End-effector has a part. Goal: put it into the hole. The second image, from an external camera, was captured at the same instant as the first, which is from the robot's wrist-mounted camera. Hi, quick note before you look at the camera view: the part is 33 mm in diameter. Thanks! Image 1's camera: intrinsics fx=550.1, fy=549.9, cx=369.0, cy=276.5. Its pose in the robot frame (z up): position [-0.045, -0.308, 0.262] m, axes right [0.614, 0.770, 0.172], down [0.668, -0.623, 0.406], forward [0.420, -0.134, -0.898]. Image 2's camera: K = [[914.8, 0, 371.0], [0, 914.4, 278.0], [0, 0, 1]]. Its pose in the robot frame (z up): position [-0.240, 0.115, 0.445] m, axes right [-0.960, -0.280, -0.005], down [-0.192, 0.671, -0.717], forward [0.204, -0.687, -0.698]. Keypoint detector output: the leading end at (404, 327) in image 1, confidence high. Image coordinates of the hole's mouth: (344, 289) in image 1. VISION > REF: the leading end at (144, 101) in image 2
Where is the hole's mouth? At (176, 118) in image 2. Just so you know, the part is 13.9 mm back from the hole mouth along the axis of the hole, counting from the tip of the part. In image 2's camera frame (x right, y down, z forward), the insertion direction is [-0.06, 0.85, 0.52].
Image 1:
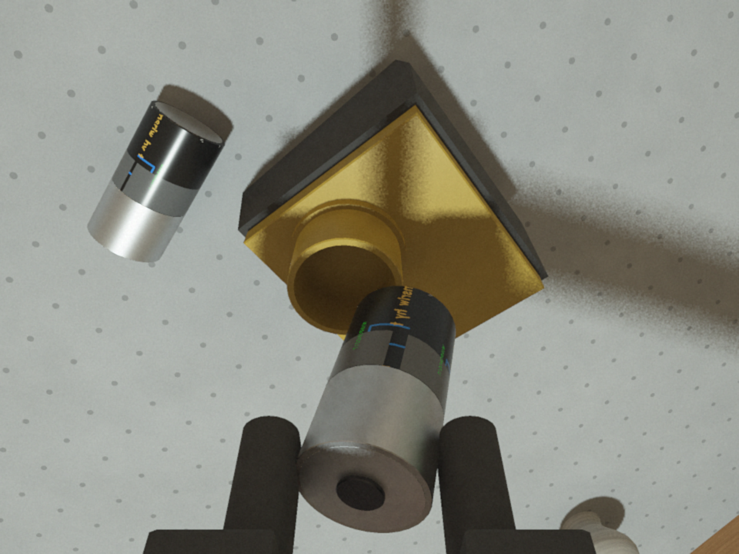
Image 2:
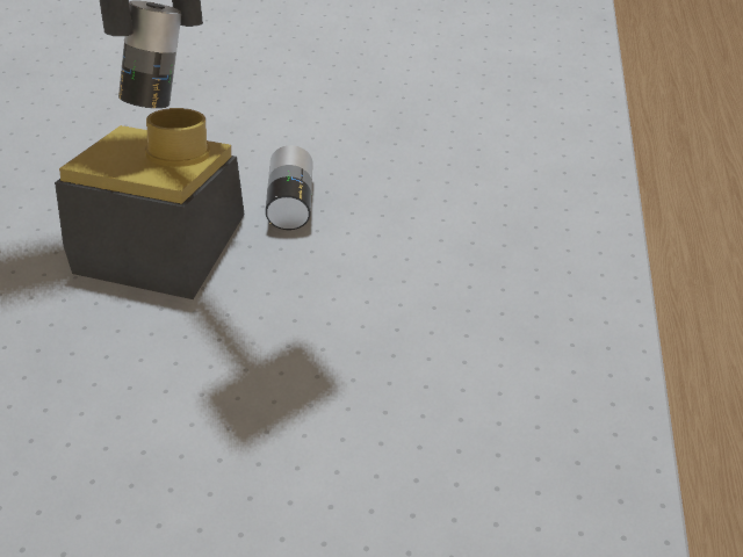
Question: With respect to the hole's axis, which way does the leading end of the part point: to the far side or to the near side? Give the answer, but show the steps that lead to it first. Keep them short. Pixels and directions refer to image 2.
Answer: If it were straight, the part would be seen about 69° from end-on
It's seen about 75° from end-on
Its back end leans 75 - 69 = 6° to the far side, so its leading end points to the near side
Final answer: near side

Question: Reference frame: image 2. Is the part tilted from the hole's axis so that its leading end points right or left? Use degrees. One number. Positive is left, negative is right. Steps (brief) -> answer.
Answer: Leading end at (144, 101)
50 mm back along its center line: (153, 24)
If it were straight, that would be at (138, 25)
The difference has a component of 14.7 px right
At about 1.63 px/mm, that's 14.7 / 1.63 = 9.0 mm
Its back end leans asin(9.0 / 50) = 10° that way, so its leading end points left
Final answer: 10

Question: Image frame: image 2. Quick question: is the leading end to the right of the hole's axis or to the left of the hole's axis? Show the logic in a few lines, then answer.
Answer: Leading end at (144, 101), hole at (176, 118)
Gap along the axis ≈ 13.9 mm
Pushed straight in, it lands at (145, 121)
Its miss has a component of 30.7 px left
Scale that way ≈ 1.54 px/mm
Offset = 30.7 / 1.54 = 19.9 mm
Final answer: left

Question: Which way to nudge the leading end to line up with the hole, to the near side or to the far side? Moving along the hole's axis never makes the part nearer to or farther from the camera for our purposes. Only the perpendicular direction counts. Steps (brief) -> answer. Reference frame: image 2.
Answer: Image 2: leading end at (144, 101), hole at (176, 118)
Image 1: leading end at (404, 327), hole at (344, 289)
Let g be the gap along the axis, d the offset away from image 2's camera, and s the offset to the right in image 2
s ≈ -19.9 mm
In image 2 it looks 11.6 mm out along the axis: 0.93 g + 0.37 d + 0.01 s = 11.6
In image 1 it looks 10.6 mm out along the axis: 0.56 g + 0.79 d - 0.26 s = 10.6
Solving: g = 13.9 mm, d = -3.0 mm
Final answer: far side
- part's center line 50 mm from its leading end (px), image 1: (371, 452)
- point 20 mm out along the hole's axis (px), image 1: (341, 326)
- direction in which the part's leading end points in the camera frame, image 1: [0.21, -0.54, 0.81]
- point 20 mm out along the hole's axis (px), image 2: (174, 89)
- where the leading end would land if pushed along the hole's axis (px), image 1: (402, 302)
